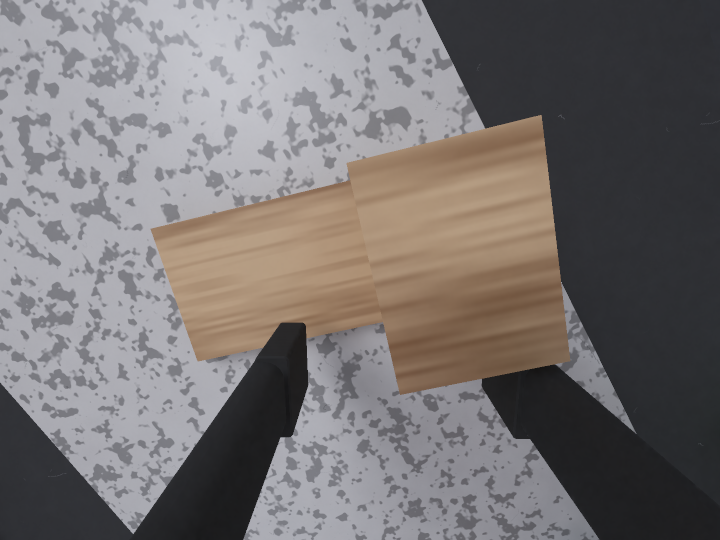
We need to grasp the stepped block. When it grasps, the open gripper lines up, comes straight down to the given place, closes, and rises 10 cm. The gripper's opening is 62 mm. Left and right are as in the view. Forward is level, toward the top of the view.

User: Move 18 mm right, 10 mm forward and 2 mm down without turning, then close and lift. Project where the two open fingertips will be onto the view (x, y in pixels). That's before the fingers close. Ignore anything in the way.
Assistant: [357, 326] and [534, 326]

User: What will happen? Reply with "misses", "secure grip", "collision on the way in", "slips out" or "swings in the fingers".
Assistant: secure grip

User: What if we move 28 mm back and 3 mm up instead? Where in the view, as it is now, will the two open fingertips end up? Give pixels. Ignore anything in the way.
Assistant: [308, 429] and [480, 430]

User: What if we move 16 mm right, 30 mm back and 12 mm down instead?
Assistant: [354, 409] and [507, 409]

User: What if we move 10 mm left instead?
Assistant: [280, 355] and [455, 355]

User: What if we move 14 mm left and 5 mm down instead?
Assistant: [271, 348] and [439, 348]

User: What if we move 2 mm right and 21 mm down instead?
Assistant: [321, 332] and [470, 332]

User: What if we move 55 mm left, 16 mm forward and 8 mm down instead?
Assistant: [162, 304] and [329, 304]
